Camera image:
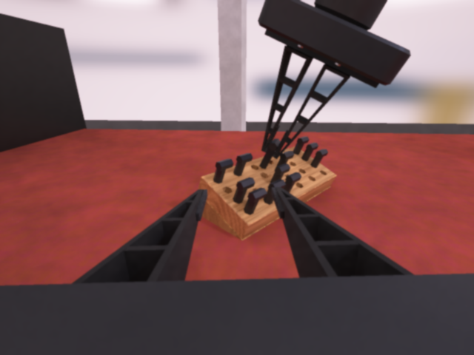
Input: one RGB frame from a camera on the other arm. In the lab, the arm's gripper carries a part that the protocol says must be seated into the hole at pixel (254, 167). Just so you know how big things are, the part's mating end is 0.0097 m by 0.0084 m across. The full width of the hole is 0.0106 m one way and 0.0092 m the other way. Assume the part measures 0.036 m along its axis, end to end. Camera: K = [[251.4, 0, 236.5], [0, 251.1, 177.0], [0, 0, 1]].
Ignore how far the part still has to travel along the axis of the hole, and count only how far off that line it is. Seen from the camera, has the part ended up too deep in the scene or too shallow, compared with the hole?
Too deep
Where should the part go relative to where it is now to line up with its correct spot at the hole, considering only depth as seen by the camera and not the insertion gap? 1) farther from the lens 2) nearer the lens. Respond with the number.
2
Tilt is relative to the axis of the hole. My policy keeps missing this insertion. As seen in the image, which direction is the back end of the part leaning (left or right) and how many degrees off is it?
Right, 4 degrees
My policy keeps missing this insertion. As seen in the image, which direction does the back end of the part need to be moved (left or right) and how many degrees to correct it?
Left, 4 degrees
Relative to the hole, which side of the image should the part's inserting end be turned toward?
Right
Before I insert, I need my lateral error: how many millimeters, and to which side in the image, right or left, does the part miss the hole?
8.4 mm, right
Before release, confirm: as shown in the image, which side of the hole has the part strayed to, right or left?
Right
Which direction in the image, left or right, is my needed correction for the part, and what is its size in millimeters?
Left, 8.4 mm
